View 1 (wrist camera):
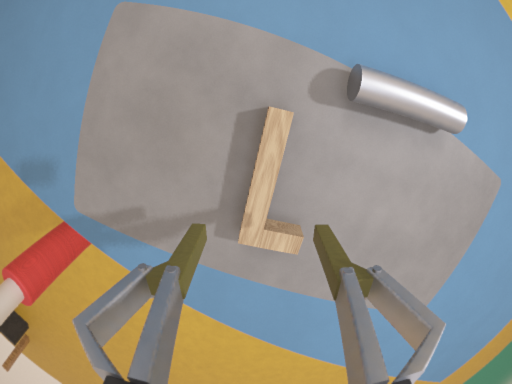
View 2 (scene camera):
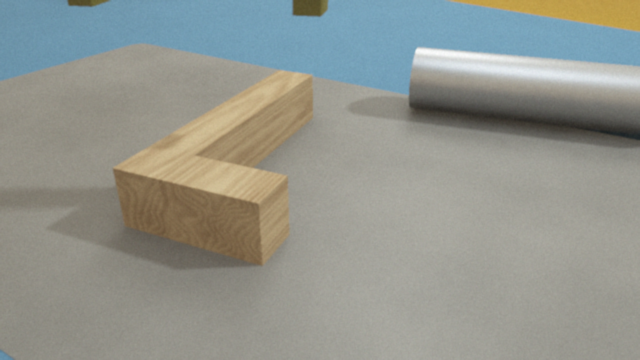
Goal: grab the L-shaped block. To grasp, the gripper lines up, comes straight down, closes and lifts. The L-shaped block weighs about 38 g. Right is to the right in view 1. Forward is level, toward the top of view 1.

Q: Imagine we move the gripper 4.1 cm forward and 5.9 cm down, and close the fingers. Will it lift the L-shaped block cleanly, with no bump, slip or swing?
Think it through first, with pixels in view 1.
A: Open fingertips: (217, 152) and (302, 152)
Their height above the table: 0.8 cm
Way in: clear.
The fingers overlap it by 1.5 cm from their tips.
Width at the pads: 1.9 cm
Once gripped, the pads press on it about 5° from head-on.
Weight: about 38 g
Center of mass: (267, 193), 3.4 cm horizontally from the middle of where it's gripped
The pads can hold that.
Answer: Yes
